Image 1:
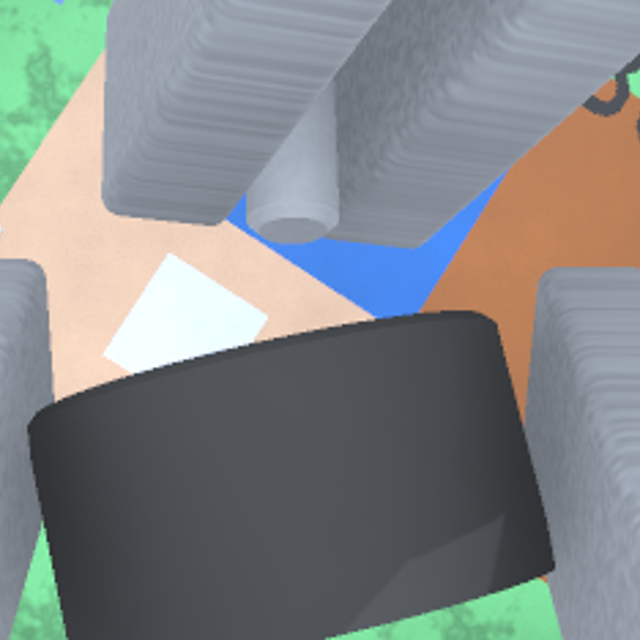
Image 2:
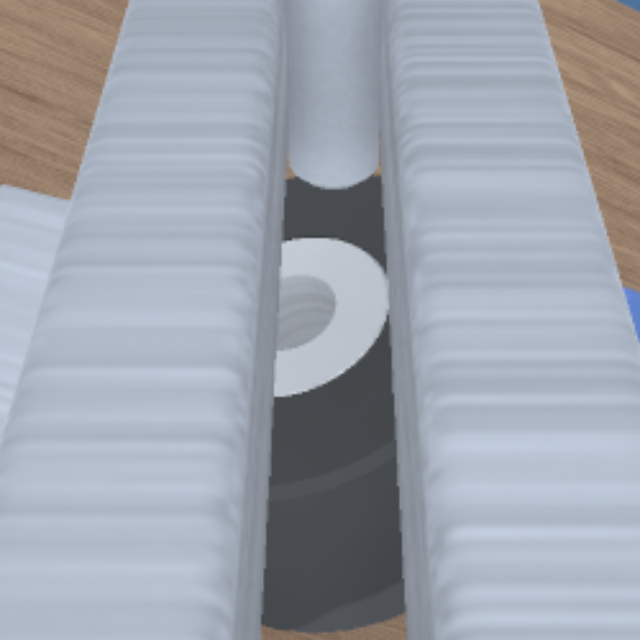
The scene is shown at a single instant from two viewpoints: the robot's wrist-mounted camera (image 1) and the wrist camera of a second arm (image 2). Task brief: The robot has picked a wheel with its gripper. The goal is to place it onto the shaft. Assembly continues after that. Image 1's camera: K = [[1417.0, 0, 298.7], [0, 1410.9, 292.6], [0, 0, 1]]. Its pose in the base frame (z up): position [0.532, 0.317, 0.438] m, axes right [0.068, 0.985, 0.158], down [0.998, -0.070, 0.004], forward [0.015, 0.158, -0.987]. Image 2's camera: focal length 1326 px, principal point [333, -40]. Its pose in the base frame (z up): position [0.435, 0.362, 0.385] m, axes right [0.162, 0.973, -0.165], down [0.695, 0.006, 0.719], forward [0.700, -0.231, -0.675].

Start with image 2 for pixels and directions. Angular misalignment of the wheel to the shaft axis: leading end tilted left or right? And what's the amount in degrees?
left, 14.8°
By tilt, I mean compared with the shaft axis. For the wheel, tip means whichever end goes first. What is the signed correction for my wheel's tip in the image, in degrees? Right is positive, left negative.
14.8°
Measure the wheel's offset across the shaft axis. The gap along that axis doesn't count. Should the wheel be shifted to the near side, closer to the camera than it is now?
No
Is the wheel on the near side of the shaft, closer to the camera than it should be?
Yes
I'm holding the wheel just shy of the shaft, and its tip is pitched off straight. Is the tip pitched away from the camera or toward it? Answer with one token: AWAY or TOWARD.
TOWARD
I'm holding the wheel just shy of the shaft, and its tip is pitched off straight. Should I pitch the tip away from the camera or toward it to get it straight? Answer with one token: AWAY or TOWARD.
AWAY
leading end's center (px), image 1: [260, 370]
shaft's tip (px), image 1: [293, 231]
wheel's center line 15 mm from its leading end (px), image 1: [303, 558]
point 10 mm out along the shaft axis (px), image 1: [296, 343]
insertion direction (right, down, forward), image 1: [-0.03, -0.94, 0.35]
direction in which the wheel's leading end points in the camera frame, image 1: [-0.22, -0.96, 0.15]
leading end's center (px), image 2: [289, 311]
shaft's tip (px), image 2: [333, 169]
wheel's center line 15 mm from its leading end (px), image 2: [332, 416]
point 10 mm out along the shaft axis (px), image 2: [333, 261]
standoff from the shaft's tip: 13.5 mm
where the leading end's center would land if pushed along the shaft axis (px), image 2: [287, 188]
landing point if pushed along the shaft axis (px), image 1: [258, 213]
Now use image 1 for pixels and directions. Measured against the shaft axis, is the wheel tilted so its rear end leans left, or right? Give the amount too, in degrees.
right, 11.6°
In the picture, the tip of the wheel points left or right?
left
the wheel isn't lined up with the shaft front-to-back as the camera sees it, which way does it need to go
back, away from the camera
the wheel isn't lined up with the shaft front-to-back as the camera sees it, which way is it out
forward, toward the camera
